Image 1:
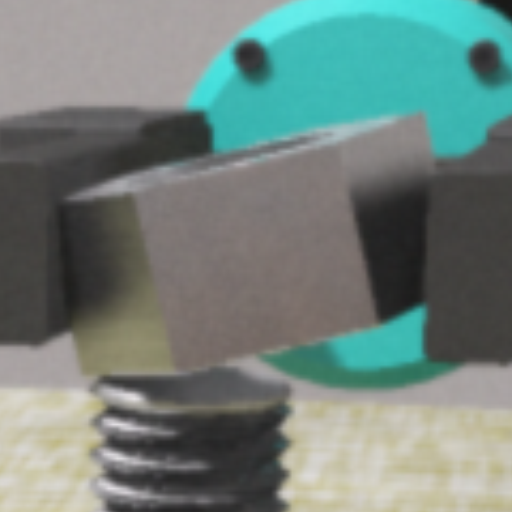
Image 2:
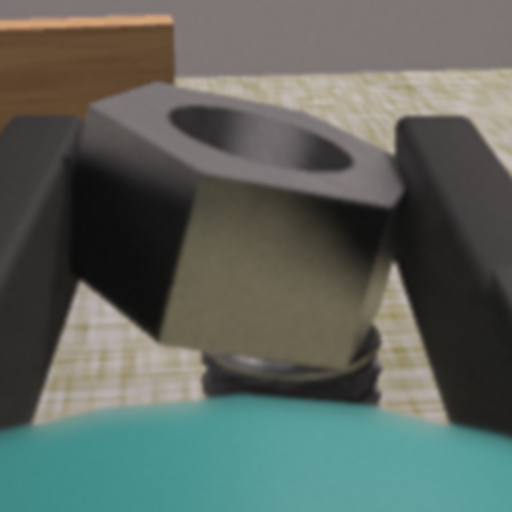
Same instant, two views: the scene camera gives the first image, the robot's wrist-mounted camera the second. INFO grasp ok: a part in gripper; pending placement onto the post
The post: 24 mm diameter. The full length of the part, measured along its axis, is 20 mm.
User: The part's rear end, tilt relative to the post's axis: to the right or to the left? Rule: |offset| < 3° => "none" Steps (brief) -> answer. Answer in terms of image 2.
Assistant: Bottom at [221, 286]
20 mm back along its center line: [260, 140]
If it were straight, that would be at [219, 135]
The difference has a component of 40.4 px to the right
At about 7.89 px/mm, that's 40.4 / 7.89 = 5.1 mm
Its rear end leans asin(5.1 / 20) = 15° that way, so its bottom points to the left
So: right
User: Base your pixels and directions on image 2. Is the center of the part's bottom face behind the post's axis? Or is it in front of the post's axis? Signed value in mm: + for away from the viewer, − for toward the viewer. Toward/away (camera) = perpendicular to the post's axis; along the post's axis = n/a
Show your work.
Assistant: Image 2: bottom at [221, 286], post at [290, 328]
Image 1: bottom at [270, 332], post at [192, 380]
Let g be the gap along the axis, d the offset away from image 2's camera, and s the offset to the right in image 2
s ≈ -8.9 mm
In image 2 it looks 5.2 mm out along the axis: 0.91 g + 0.41 d + 0.01 s = 5.2
In image 1 it looks 5.7 mm out along the axis: 0.98 g - 0.17 d + 0.04 s = 5.7
Solving: g = 6.1 mm, d = -0.6 mm
So: -0.6
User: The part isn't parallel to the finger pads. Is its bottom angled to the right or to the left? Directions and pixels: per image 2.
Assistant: left
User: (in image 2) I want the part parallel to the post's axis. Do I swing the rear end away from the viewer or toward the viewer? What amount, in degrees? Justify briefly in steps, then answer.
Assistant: If it were straight, the part would be seen about 68° from end-on
It's seen about 68° from end-on
Its rear end leans 68 - 68 = 0°
So: 0°
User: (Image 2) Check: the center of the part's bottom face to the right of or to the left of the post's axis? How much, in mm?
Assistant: left, 8.9 mm
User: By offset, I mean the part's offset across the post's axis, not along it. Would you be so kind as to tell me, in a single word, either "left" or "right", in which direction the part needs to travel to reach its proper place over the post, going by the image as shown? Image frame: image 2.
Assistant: right
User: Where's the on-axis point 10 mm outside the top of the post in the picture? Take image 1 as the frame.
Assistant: [194, 295]
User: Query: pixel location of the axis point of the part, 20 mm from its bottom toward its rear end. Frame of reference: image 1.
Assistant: [231, 161]
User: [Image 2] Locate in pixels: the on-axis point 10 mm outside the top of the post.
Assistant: [290, 255]
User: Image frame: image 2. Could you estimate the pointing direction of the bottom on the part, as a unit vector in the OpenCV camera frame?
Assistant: [-0.24, 0.96, 0.13]
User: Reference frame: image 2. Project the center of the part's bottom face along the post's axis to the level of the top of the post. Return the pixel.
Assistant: [222, 330]
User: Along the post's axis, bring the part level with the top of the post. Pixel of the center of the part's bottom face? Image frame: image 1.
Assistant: [268, 384]
